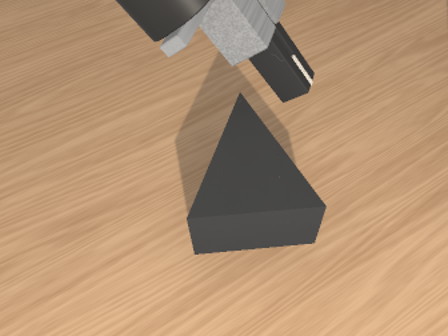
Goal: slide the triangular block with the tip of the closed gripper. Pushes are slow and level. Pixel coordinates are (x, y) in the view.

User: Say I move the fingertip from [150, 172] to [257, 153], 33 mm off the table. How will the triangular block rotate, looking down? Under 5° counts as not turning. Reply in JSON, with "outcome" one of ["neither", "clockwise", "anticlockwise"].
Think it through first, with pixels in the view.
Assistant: In the view, it goes mostly right.
The center of mass is at [250, 188]. Projected to the push's height, it's at [250, 173].
The push's line passes above the center of mass.
Pushing right, above the center of mass, turns it clockwise.
Answer: {"outcome": "clockwise"}
